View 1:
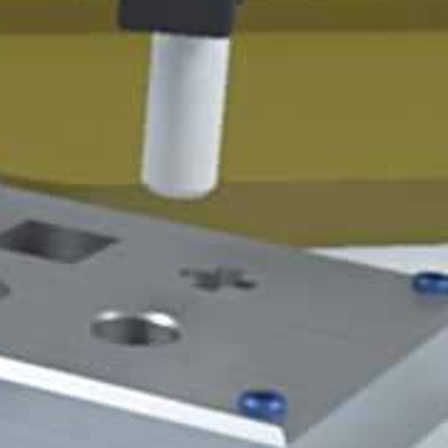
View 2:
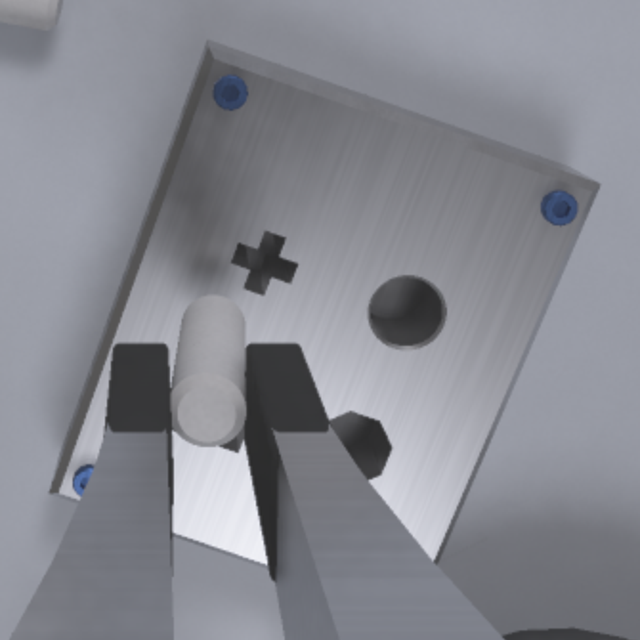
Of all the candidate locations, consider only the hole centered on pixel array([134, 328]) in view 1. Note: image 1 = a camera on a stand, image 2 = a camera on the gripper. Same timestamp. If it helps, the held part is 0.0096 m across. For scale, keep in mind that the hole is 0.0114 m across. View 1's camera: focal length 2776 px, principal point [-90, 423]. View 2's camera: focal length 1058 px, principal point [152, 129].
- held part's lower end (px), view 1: [177, 190]
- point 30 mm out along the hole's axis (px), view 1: [154, 89]
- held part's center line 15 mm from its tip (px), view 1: [187, 78]
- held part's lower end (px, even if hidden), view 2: [213, 323]
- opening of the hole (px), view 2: [407, 313]
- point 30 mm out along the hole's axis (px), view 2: [452, 388]
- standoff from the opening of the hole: 8.7 mm
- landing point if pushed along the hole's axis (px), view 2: [212, 304]
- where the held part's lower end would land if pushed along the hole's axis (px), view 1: [172, 254]
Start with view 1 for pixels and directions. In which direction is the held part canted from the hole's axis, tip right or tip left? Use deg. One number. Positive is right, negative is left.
0
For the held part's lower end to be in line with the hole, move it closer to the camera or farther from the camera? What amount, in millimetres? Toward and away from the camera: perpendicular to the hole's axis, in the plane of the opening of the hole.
closer, 30.5 mm
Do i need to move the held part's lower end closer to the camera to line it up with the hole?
yes
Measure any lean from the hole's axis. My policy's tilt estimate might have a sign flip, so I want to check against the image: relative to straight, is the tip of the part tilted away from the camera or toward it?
The tip is tilted toward the camera.
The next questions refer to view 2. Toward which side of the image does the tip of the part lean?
Right
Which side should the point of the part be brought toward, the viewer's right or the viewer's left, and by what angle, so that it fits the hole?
The viewer's left, 2°
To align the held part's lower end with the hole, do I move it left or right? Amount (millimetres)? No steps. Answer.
right, 28.8 mm
